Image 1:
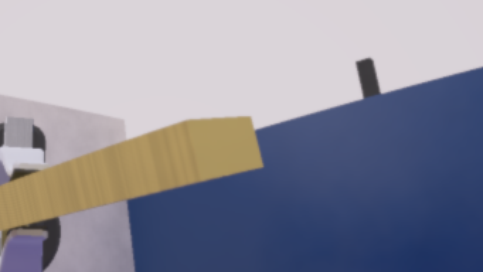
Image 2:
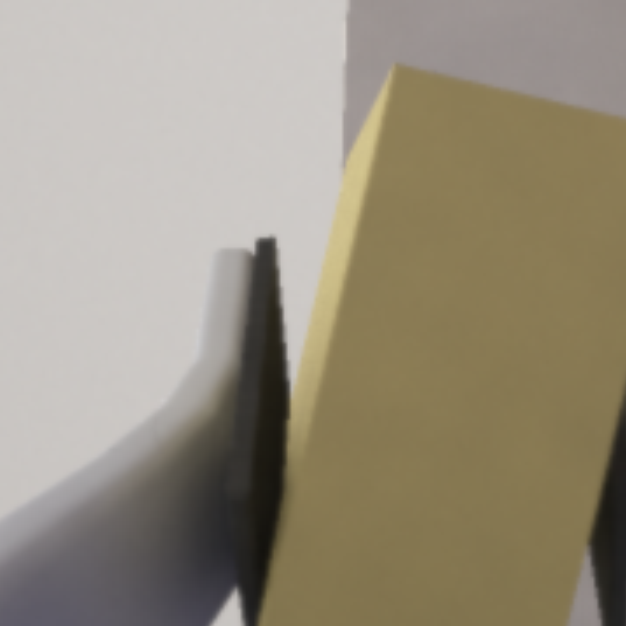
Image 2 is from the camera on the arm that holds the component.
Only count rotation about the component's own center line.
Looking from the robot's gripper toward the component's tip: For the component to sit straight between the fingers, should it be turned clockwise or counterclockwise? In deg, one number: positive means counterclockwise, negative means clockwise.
15.8
